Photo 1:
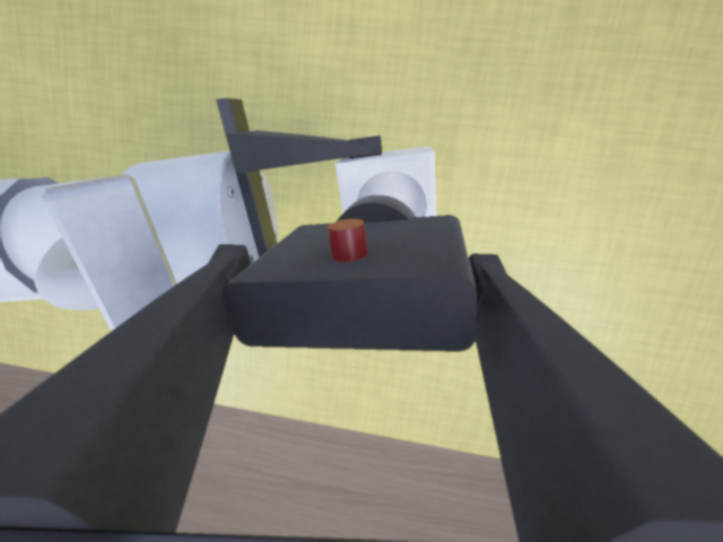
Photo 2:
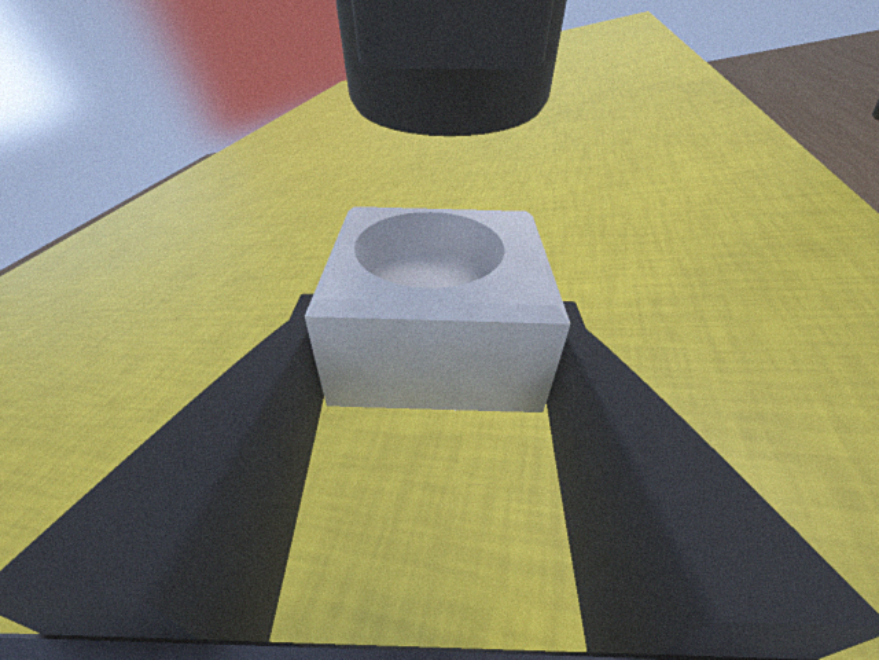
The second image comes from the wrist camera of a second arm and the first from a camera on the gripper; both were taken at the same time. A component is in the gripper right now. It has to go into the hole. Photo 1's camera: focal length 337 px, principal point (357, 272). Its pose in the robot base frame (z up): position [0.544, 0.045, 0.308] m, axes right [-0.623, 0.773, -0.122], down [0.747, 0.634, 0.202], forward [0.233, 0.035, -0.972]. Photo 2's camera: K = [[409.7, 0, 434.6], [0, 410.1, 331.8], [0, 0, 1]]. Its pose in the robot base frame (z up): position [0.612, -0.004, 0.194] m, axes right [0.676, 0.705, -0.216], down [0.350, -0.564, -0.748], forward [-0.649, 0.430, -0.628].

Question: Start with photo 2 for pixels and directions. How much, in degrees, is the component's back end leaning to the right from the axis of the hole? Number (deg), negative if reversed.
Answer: -1.2
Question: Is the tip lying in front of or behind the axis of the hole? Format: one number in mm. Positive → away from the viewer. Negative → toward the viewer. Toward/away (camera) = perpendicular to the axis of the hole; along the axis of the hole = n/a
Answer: -4
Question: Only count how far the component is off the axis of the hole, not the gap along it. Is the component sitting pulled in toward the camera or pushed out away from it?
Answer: Pulled in toward the camera, 4 mm.
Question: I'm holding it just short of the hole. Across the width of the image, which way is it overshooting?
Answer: To the right.
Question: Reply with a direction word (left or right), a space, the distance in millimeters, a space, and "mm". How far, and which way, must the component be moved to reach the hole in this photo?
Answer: left 3 mm
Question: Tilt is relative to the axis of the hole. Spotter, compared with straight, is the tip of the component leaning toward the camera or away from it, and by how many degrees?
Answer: Away from the camera, 5.5°
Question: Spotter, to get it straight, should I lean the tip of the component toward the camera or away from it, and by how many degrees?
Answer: Toward the camera, 5.5°
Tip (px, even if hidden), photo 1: (379, 235)
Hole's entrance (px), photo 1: (390, 207)
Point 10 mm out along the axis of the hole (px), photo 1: (390, 213)
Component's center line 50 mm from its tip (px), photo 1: (349, 298)
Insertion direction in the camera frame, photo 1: [0.11, -0.43, 0.90]
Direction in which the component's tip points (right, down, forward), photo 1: [0.21, -0.41, 0.89]
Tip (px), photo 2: (448, 99)
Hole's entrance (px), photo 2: (429, 244)
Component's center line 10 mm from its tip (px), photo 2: (450, 22)
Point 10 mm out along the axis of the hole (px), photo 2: (430, 199)
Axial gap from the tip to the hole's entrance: 29 mm
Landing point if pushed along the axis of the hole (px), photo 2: (443, 254)
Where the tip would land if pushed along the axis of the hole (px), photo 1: (382, 214)
